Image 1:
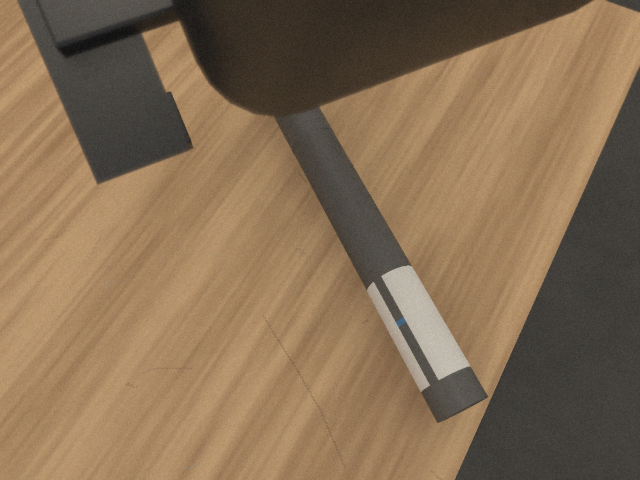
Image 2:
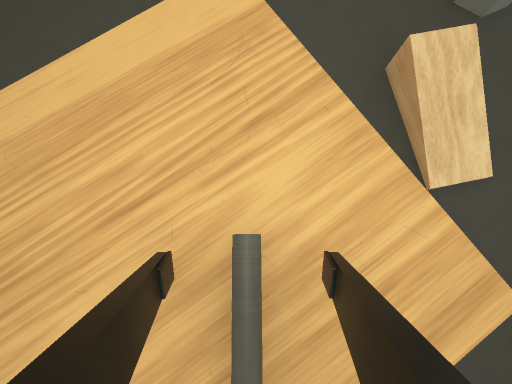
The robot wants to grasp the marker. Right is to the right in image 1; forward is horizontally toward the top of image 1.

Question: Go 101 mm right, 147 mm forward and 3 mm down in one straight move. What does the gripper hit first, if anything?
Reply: The marker
